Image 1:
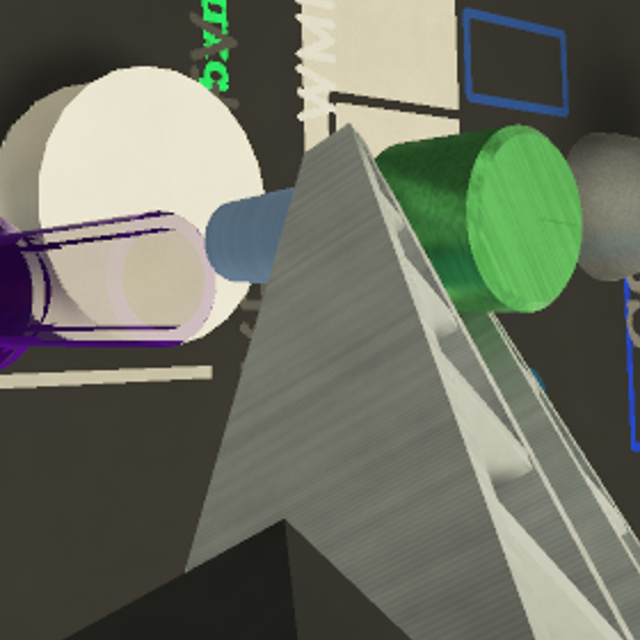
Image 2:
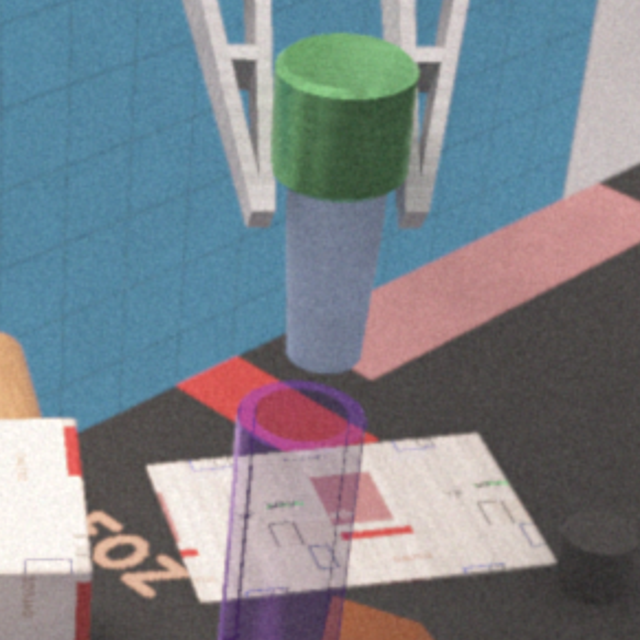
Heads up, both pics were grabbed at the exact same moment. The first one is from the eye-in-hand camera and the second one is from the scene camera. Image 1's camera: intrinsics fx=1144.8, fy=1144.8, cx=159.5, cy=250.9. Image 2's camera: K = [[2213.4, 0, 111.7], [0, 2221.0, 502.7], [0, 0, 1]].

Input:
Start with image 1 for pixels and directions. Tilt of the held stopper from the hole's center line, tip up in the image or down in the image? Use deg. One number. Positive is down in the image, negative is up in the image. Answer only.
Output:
-1

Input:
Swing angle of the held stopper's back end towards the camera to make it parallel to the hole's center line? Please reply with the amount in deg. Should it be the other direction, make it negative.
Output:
+1

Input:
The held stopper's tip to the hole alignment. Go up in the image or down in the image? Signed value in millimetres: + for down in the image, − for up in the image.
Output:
+4.2

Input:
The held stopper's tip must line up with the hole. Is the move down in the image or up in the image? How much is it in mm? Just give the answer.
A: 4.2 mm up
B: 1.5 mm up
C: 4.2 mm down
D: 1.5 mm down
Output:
C
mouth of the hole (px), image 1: (164, 278)
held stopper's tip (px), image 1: (235, 241)
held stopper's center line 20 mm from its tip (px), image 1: (345, 232)
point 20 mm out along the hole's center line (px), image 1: (257, 272)
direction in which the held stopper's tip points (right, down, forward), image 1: [-0.61, 0.05, 0.79]
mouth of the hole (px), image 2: (301, 414)
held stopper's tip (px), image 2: (324, 353)
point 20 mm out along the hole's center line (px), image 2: (313, 300)
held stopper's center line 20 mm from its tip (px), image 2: (333, 232)
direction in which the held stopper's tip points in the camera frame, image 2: [-0.01, 0.81, 0.59]
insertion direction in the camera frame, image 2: [-0.04, 0.81, 0.59]
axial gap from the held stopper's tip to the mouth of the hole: 13.7 mm
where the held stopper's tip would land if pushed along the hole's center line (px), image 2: (315, 431)
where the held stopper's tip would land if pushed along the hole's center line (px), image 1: (173, 248)

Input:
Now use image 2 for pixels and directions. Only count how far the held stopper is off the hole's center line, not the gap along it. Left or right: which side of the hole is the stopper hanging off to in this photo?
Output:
right
